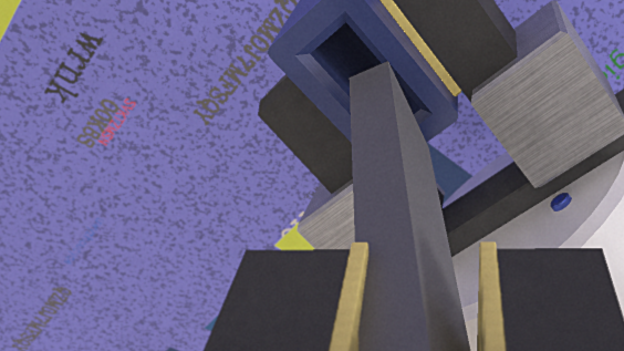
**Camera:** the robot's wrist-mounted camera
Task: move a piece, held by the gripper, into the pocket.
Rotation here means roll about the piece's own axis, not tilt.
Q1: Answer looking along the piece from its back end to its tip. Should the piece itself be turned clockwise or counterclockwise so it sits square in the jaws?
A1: Clockwise
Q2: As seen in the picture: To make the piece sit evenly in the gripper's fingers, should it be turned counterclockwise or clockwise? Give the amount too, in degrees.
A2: Clockwise, 20°
